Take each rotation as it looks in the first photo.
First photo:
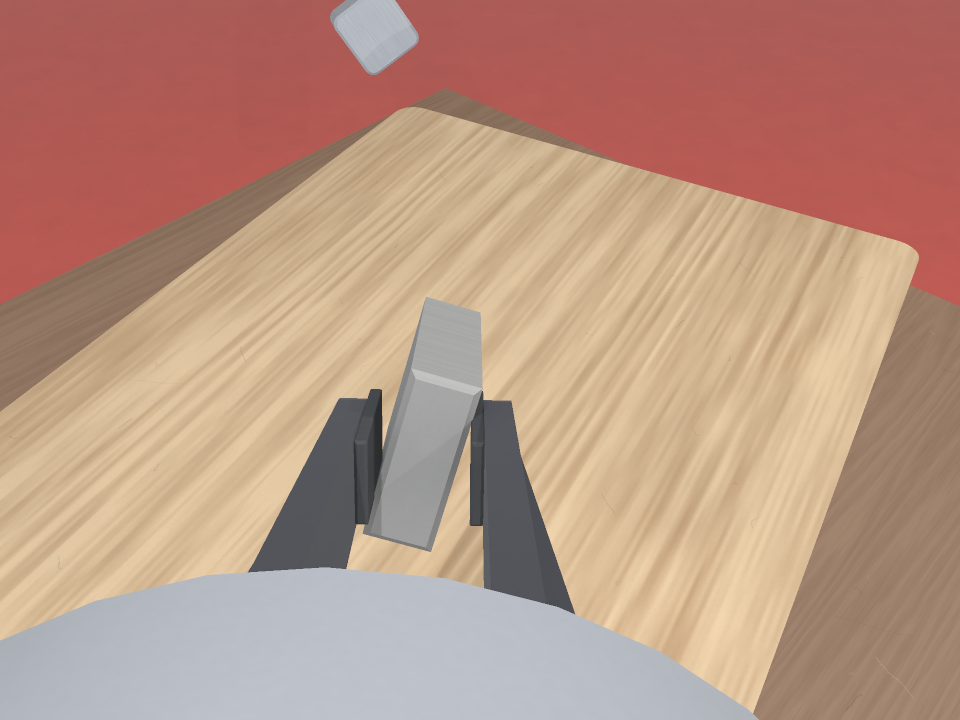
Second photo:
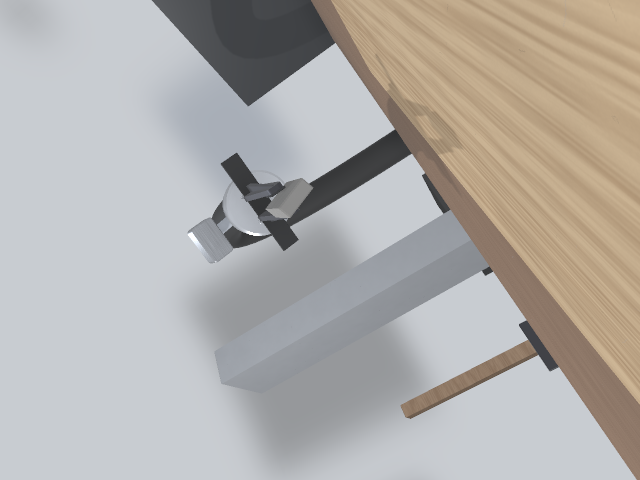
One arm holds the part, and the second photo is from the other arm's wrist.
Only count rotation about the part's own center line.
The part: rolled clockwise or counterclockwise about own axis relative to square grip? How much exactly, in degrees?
16° clockwise

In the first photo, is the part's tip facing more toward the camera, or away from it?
Away

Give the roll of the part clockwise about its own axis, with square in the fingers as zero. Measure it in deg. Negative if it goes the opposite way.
16

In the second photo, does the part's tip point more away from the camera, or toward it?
Toward
